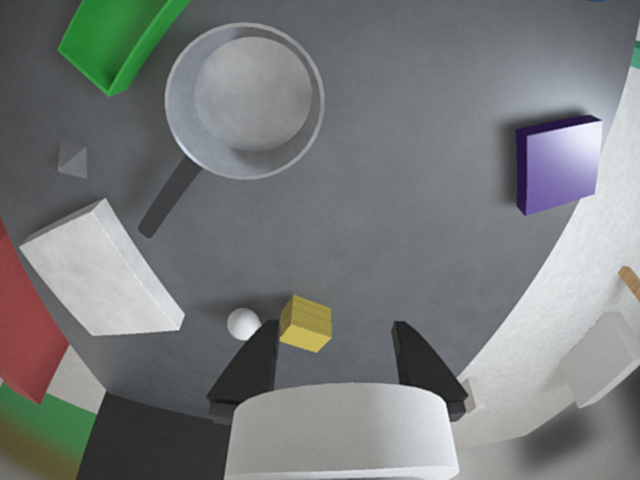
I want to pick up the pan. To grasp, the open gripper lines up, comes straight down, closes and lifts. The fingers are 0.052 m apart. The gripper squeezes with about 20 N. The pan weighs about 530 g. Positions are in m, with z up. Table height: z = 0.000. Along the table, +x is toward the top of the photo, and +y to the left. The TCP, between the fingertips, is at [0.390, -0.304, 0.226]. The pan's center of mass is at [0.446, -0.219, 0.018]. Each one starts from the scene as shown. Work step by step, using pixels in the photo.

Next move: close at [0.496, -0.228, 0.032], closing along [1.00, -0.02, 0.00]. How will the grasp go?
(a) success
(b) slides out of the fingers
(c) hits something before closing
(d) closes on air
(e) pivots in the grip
Open fingertips: [245, 82] and [243, 27]
Their height above the table: 0.032 m
Way in: a finger hits the pan at [243, 25].
Answer: c

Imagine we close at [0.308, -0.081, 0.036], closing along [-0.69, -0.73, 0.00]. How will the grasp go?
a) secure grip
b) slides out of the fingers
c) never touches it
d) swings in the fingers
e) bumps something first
Open fingertips: [130, 221] and [163, 244]
Their height above the table: 0.036 m
Way in: clear.
The fingers overlap it by 0.009 m from their tips.
They meet a corner or a slope.
That's too steep for friction to hold.
Answer: b

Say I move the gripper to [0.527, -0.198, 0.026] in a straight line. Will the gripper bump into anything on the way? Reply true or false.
Path of the gripper's tip: [337, 326] to [211, 25]
Height above the table: 0.226 m to 0.026 m
After 0.236 m, a finger hits the pan at [188, 48].
Answer: true

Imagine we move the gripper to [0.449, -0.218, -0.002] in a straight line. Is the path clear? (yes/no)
Path of the gripper's tip: [337, 326] to [244, 98]
Height above the table: 0.226 m to -0.002 m
After 0.245 m, a finger hits the pan at [220, 98].
Answer: no
